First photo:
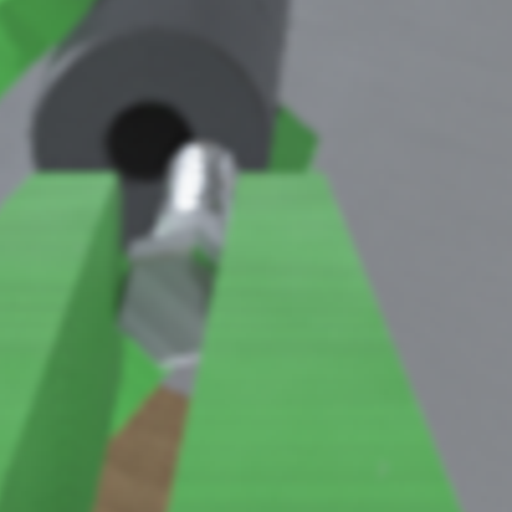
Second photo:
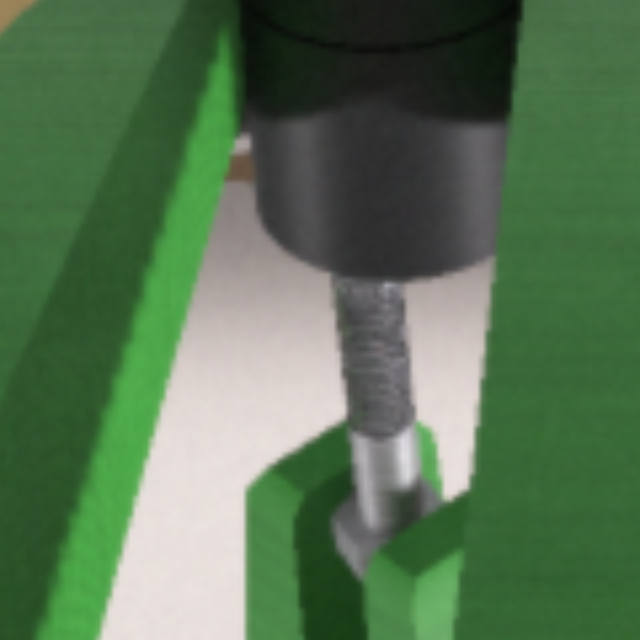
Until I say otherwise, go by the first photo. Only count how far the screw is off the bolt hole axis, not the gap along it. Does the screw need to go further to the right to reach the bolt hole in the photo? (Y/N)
N
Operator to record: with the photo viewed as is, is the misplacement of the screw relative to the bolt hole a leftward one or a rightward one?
Rightward
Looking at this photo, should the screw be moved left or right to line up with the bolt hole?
It should be moved left.
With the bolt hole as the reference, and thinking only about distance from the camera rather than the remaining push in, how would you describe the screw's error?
Closer to the camera than the target
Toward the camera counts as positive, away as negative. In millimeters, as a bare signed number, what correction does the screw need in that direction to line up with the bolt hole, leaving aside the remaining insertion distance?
-1.4
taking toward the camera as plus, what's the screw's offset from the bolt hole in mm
+1.4 mm
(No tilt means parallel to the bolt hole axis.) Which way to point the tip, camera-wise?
Toward the camera.
